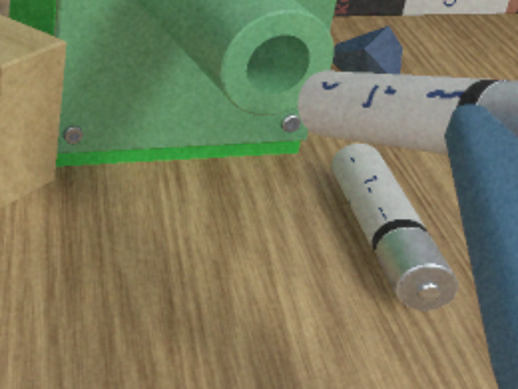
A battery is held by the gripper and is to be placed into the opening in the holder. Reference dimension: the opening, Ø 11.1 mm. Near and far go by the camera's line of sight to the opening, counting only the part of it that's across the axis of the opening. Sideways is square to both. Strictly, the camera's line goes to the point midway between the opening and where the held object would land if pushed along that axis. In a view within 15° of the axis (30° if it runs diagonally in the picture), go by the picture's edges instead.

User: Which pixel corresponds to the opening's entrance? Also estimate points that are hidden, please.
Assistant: (278, 64)
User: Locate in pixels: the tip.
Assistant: (323, 103)
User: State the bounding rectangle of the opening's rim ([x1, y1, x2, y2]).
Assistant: [246, 35, 309, 94]
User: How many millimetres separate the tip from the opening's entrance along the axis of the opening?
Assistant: 11.0 mm
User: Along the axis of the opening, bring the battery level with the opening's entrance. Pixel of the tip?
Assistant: (290, 73)
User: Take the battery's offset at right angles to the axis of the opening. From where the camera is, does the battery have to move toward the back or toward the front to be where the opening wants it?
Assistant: front
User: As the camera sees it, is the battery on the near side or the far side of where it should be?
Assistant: the far side
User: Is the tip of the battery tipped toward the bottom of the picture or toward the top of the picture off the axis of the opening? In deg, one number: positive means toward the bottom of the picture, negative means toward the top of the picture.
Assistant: +24
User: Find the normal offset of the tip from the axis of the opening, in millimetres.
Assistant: 3.0
